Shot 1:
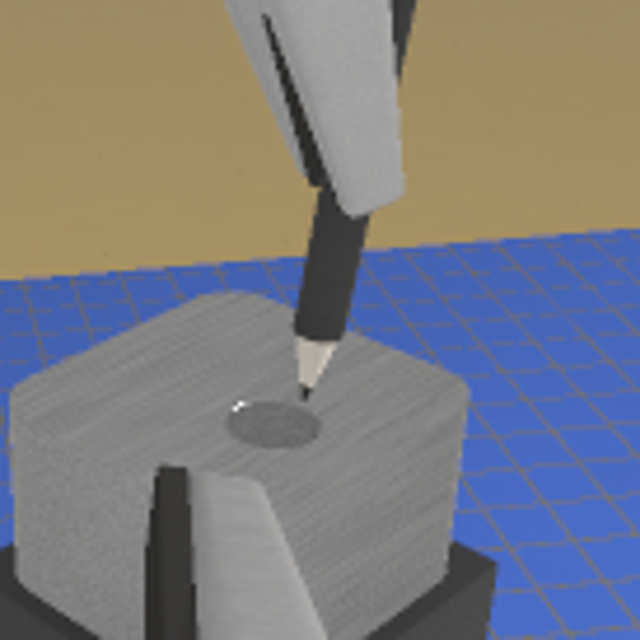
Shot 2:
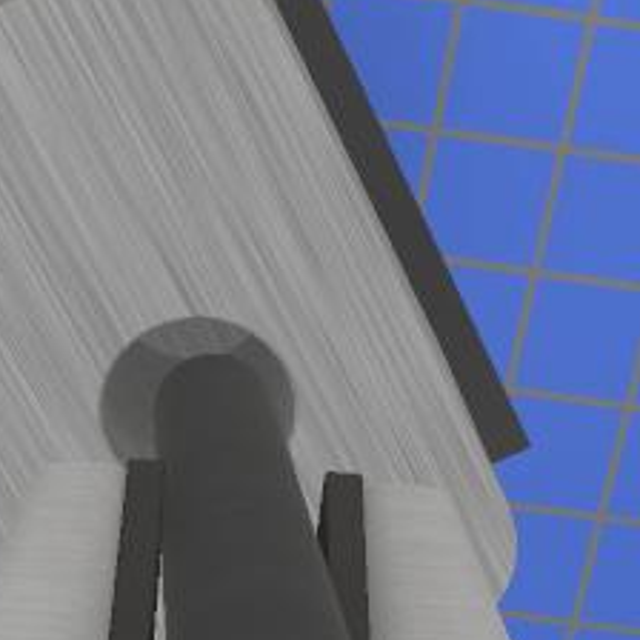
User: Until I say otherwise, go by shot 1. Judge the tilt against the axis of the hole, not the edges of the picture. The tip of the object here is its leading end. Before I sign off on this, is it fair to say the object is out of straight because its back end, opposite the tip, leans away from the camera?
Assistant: Yes
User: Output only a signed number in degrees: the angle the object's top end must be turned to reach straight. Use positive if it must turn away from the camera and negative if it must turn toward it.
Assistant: -2
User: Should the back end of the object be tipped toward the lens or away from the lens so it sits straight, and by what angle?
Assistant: Toward the lens, 2°
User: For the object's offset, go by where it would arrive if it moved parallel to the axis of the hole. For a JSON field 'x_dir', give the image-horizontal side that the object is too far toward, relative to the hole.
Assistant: right
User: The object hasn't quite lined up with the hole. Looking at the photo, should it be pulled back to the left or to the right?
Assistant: It should be pulled back to the left.
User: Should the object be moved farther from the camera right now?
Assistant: No
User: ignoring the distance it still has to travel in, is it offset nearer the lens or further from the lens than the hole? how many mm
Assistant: further from the lens, 2 mm
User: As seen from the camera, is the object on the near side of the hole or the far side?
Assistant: far
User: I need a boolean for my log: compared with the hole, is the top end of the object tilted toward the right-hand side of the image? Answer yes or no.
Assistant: yes
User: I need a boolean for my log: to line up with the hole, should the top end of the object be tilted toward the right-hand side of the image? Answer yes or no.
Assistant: no
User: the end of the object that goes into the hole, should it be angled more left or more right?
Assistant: right
